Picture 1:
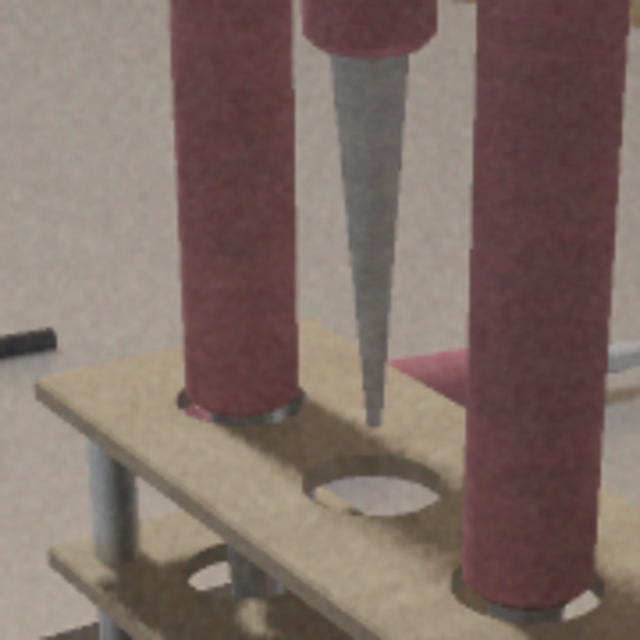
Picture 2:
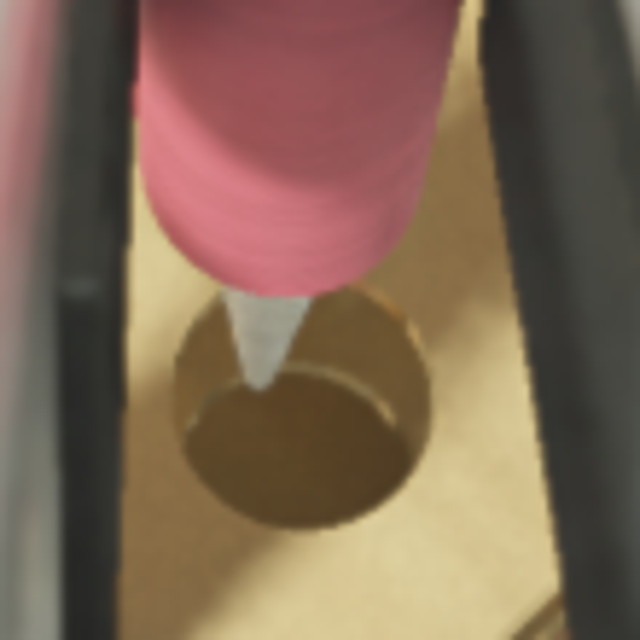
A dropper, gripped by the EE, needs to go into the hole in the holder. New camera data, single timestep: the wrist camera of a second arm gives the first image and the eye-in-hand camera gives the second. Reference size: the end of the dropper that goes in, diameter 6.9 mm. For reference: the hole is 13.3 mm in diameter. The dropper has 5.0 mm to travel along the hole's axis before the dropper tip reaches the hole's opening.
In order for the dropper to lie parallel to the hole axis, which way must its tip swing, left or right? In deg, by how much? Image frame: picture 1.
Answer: left, 1°
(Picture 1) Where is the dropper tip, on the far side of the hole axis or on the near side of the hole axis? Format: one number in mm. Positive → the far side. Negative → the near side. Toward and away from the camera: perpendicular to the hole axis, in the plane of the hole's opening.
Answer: 2.3
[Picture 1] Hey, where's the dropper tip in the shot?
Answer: [374, 425]
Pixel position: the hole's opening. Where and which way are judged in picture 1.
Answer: [373, 484]
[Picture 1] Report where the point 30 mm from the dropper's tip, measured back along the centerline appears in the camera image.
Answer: [370, 105]
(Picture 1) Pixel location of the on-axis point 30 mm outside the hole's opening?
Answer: [374, 169]
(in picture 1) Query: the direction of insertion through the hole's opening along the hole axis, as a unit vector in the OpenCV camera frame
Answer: [-0.03, 0.87, 0.50]
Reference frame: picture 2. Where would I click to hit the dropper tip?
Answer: [258, 374]
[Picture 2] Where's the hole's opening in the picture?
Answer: [302, 395]
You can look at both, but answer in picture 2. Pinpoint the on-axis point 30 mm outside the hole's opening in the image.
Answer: [320, 219]
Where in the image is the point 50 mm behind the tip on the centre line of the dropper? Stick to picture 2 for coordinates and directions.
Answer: [293, 43]
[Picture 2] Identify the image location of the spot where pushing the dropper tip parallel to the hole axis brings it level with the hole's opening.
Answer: [257, 400]
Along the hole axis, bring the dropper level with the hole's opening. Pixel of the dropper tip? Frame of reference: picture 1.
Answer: [374, 474]
